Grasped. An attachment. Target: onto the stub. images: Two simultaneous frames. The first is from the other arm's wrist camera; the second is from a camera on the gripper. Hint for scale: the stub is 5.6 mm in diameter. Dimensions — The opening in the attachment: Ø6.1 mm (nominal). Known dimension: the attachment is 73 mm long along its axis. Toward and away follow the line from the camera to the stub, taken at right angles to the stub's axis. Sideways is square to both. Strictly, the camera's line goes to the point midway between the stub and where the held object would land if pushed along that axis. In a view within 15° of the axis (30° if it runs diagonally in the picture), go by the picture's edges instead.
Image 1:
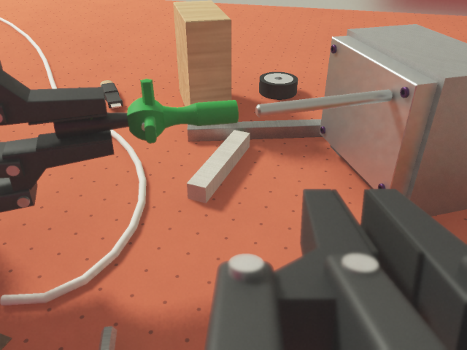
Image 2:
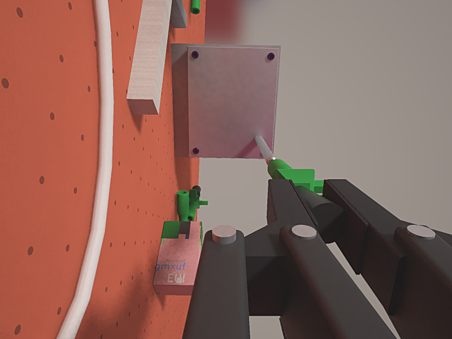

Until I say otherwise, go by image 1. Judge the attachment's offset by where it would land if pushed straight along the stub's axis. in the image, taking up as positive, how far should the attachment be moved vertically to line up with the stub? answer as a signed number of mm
-0.9 mm
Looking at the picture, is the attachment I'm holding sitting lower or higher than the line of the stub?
higher
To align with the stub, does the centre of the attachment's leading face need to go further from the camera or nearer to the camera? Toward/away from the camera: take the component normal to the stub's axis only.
Further
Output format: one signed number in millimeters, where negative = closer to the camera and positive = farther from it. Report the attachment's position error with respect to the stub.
-1.1
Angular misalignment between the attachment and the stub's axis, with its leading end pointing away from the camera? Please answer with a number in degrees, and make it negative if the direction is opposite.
-5
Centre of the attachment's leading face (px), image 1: (236, 111)
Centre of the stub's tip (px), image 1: (256, 111)
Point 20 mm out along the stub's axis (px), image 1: (211, 116)
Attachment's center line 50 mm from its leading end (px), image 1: (117, 120)
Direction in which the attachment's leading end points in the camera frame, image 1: [0.98, -0.10, 0.15]
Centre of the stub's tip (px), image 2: (272, 162)
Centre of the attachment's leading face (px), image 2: (277, 168)
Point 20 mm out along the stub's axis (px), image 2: (278, 173)
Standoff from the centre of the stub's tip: 9.3 mm
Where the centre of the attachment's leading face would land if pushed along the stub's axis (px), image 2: (274, 163)
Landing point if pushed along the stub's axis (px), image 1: (257, 109)
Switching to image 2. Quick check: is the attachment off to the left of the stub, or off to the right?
It's off to the right.
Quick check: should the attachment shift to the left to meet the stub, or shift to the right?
It should shift to the left.
